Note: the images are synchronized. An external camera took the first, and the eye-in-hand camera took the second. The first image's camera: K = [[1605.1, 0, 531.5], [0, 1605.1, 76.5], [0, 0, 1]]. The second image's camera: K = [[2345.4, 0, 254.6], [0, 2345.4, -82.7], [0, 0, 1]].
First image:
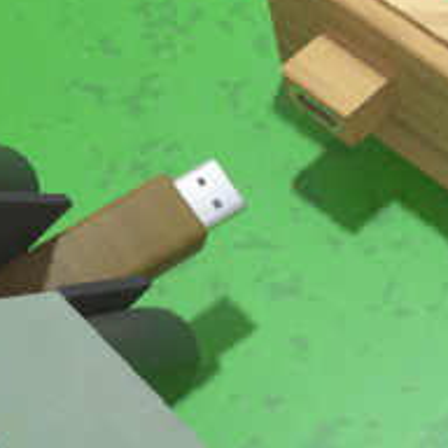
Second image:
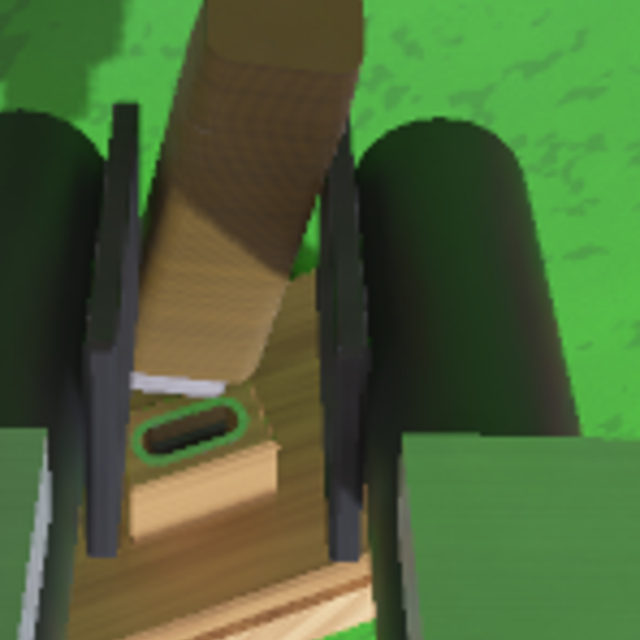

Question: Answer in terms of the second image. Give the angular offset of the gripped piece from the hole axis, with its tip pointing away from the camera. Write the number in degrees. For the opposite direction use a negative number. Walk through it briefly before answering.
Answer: If it were straight, the gripped piece would be seen about 30° from end-on
It's seen about 29° from end-on
Its back end leans 30 - 29 = 1° toward the camera, so its tip points away from the camera
=> 1
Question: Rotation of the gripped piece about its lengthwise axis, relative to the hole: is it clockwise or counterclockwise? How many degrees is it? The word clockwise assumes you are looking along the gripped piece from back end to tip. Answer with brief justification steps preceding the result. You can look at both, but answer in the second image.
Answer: Across its tip, its midline runs from (120, 375) to (224, 385)
Matched to the hole, that would run from (123, 392) to (221, 367)
So it's rolled about 22° clockwise
=> 22 degrees clockwise
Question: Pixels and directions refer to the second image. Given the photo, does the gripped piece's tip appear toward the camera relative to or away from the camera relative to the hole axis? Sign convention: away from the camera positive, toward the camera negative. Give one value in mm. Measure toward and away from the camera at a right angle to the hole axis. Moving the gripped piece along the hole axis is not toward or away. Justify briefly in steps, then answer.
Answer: The second image: tip at (172, 380), hole at (190, 431)
The first image: tip at (229, 183), hole at (315, 109)
Let g be the gap along the axis, d the offset away from the second image's camera, and s the offset to the right in the second image
s ≈ -1.4 mm
In the second image it looks 3.9 mm out along the axis: 0.48 g + 0.88 d + 0.01 s = 3.9
In the first image it looks 14.9 mm out along the axis: 0.93 g + 0.36 d + 0.08 s = 14.9
Solving: g = 18.3 mm, d = -5.5 mm
=> -5.5
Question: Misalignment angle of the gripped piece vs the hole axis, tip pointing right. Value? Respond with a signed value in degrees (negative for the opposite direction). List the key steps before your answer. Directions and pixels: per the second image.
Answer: Tip at (172, 380)
30 mm back along its center line: (238, 171)
If it were straight, that would be at (169, 157)
The difference has a component of 68.6 px right
At about 14.62 px/mm, that's 68.6 / 14.62 = 4.7 mm
Its back end leans asin(4.7 / 30) = 9° that way, so its tip points left
=> -9
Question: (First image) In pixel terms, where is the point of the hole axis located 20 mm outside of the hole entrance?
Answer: (209, 199)
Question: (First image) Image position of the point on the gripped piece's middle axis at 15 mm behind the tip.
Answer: (131, 242)
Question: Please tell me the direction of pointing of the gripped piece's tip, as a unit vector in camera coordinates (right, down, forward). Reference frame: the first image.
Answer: [0.74, -0.47, 0.47]
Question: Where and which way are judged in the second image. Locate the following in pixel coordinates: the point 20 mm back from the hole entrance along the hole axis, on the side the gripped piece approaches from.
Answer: (189, 306)
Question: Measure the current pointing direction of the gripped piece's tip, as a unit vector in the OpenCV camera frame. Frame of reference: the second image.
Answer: [-0.18, 0.62, 0.76]
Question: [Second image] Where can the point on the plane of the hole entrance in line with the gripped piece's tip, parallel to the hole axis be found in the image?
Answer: (174, 491)
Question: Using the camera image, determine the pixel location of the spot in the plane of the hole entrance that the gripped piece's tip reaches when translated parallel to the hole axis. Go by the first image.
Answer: (327, 99)
